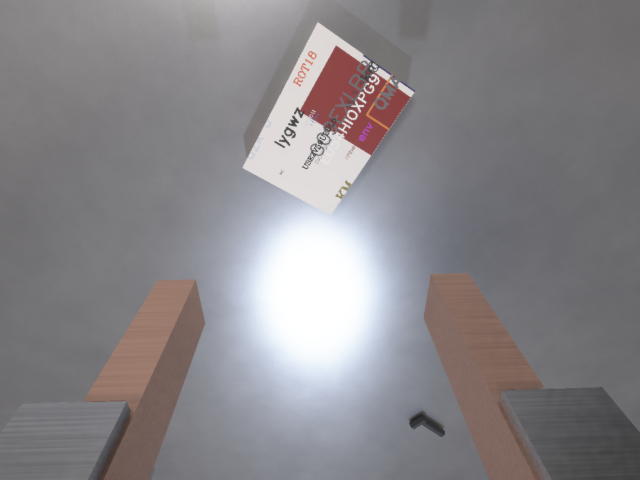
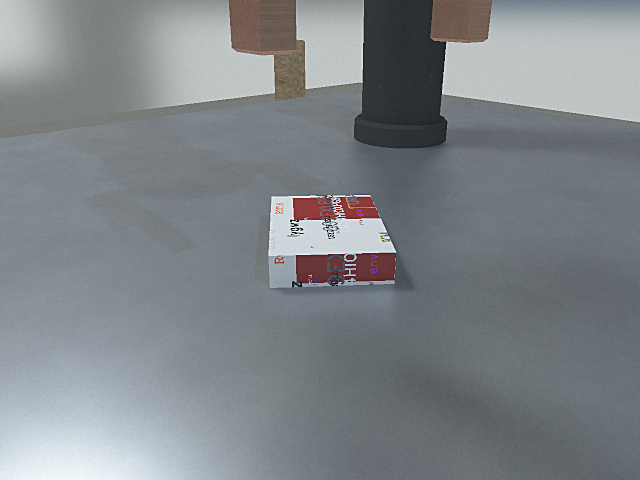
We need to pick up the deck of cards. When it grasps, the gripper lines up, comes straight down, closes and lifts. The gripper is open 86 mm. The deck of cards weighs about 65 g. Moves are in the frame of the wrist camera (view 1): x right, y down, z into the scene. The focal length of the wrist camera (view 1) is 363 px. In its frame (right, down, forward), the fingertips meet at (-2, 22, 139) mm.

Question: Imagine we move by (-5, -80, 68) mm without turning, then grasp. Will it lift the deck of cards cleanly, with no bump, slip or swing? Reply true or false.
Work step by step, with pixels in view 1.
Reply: Open fingertips: (231, 139) and (382, 136)
Their height above the table: 7 mm
Way in: a finger hits the deck of cards at (393, 123).
Answer: false

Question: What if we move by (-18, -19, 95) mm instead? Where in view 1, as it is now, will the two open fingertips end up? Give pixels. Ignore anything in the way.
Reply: (221, 246) and (354, 243)

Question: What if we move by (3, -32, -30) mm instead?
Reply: (179, 207) and (466, 201)

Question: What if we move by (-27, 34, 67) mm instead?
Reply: (192, 340) and (344, 336)

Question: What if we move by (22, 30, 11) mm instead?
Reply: (262, 368) and (470, 363)

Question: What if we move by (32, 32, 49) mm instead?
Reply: (295, 345) and (460, 341)

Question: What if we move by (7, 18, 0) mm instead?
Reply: (220, 346) and (444, 340)

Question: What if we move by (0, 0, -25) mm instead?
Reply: (175, 313) and (449, 306)
